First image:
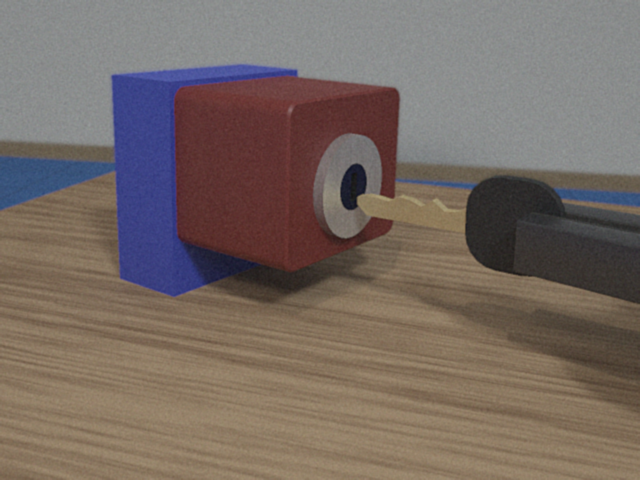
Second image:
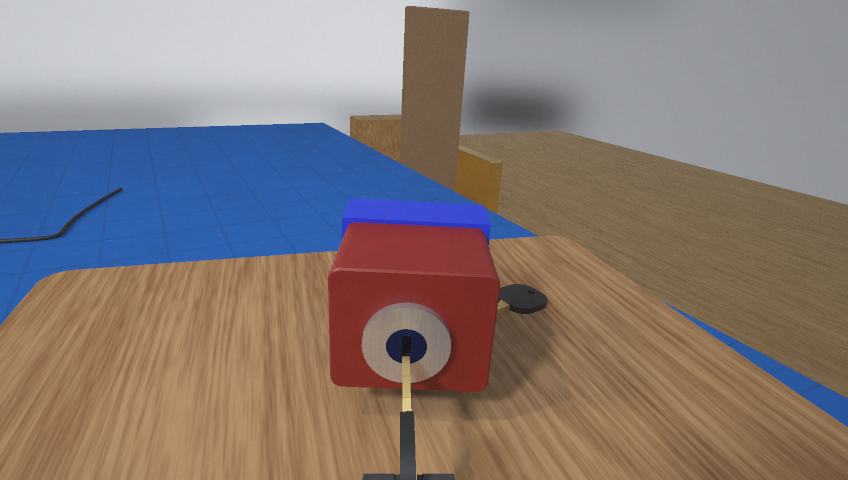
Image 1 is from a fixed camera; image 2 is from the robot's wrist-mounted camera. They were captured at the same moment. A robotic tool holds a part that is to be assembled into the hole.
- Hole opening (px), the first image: [353, 186]
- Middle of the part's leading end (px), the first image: [359, 199]
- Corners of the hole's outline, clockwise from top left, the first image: [351, 173], [357, 171], [356, 200], [350, 202]
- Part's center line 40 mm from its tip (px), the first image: [491, 222]
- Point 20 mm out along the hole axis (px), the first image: [414, 198]
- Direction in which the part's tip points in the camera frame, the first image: [-0.83, -0.17, 0.54]
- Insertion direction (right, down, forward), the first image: [-0.80, -0.19, 0.56]
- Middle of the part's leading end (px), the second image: [405, 359]
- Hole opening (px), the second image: [406, 346]
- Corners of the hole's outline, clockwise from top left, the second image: [402, 335], [411, 336], [410, 357], [401, 356]
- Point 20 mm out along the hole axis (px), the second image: [404, 386]
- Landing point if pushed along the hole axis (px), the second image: [406, 355]
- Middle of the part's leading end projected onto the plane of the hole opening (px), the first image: [353, 198]
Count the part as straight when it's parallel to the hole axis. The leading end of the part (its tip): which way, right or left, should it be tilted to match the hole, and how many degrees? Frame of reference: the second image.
Right, 2°
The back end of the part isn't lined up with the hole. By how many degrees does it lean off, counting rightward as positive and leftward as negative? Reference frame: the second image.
+2°
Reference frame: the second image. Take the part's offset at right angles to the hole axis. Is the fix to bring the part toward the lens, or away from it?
Toward the lens, 3.3 mm.
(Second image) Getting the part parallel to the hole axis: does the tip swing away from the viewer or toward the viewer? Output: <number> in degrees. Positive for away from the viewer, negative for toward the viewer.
-1
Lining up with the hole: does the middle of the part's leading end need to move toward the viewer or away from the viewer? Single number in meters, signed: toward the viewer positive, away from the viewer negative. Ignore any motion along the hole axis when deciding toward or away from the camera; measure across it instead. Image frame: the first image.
+0.0010
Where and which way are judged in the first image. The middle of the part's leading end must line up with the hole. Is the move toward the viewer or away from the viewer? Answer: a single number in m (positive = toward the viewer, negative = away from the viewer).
+0.0010
